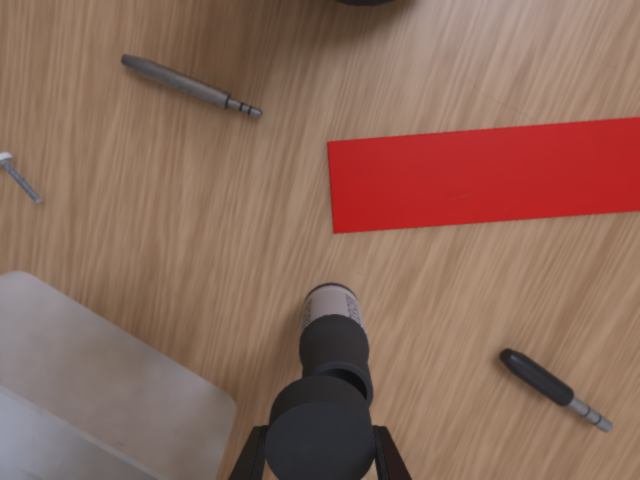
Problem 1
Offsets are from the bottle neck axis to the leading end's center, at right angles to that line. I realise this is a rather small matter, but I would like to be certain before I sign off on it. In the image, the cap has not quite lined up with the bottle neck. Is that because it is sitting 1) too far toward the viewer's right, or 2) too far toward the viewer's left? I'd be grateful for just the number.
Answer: 2
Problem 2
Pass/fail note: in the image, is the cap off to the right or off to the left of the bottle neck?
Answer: Off to the left
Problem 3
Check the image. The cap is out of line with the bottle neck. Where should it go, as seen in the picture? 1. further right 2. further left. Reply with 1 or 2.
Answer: 1
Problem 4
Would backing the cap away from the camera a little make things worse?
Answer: Yes
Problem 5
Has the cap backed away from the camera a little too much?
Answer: Yes
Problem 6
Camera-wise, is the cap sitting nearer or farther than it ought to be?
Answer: farther
